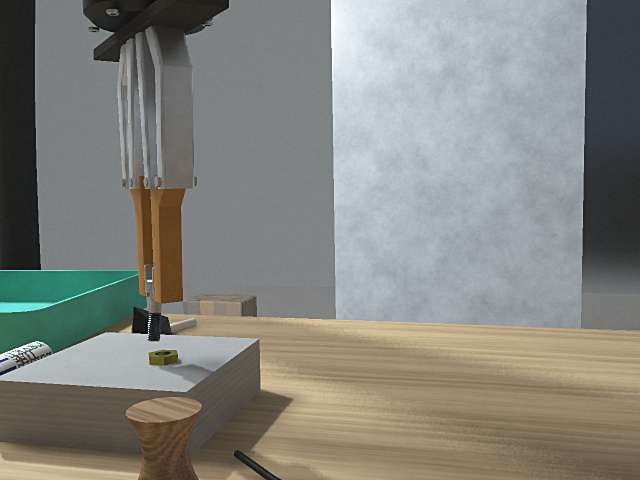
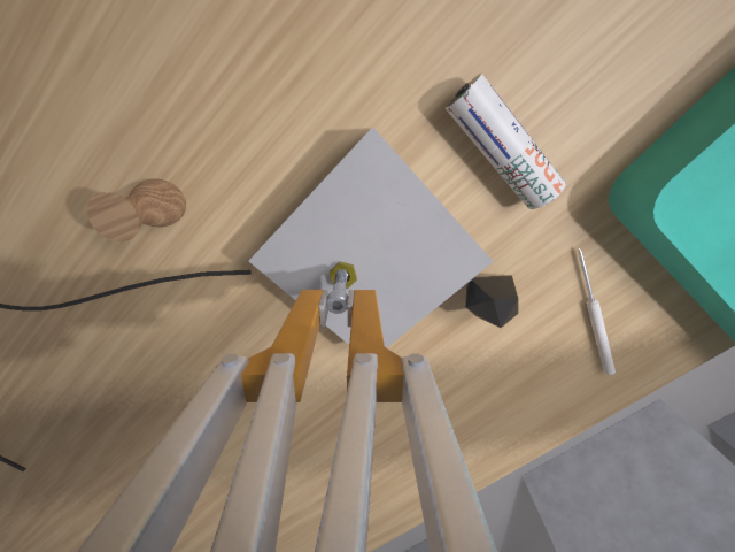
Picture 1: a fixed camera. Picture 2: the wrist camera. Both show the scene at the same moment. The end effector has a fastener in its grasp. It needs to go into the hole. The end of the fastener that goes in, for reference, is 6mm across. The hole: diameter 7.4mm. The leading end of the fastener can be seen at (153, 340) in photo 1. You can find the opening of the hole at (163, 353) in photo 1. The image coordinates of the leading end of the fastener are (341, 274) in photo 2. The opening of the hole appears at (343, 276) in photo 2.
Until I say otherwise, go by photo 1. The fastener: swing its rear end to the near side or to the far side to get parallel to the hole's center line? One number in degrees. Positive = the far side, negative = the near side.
-2

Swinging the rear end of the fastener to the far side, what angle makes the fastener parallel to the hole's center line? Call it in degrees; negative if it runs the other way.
-2

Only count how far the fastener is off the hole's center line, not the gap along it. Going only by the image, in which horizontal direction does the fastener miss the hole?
Leftward

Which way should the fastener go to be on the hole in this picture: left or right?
right

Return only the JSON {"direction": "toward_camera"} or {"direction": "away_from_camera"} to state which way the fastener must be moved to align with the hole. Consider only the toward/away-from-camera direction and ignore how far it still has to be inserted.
{"direction": "away_from_camera"}

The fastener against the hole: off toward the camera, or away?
toward the camera
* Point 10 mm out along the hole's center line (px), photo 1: (162, 332)
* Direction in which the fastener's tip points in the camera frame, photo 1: [-0.06, 1.00, 0.04]
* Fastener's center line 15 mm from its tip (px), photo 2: (339, 289)
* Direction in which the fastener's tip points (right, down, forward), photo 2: [0.00, -0.47, 0.88]
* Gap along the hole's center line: 6.8 mm
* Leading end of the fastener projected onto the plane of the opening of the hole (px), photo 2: (342, 269)
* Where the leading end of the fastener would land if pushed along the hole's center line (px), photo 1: (154, 354)
